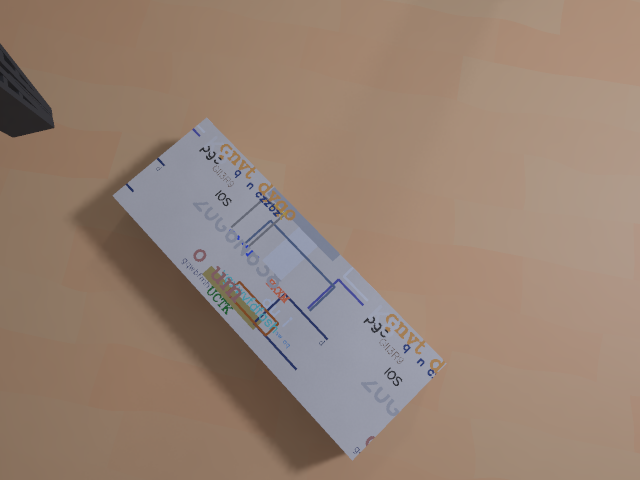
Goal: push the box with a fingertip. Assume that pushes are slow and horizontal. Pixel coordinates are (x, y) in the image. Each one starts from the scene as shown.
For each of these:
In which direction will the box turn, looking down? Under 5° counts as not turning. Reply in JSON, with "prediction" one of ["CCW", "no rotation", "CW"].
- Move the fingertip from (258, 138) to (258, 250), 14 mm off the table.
{"prediction": "CCW"}
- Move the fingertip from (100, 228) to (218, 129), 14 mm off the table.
{"prediction": "CW"}
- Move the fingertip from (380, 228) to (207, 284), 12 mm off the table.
{"prediction": "CCW"}
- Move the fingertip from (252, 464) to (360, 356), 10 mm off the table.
{"prediction": "CCW"}
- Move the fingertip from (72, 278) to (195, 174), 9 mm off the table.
{"prediction": "CW"}
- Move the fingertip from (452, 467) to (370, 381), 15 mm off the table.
{"prediction": "no rotation"}
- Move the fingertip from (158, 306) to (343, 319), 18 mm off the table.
{"prediction": "CCW"}
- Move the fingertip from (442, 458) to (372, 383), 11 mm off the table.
{"prediction": "no rotation"}
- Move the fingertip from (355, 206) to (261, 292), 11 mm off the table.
{"prediction": "no rotation"}
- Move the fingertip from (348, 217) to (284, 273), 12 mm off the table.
{"prediction": "no rotation"}
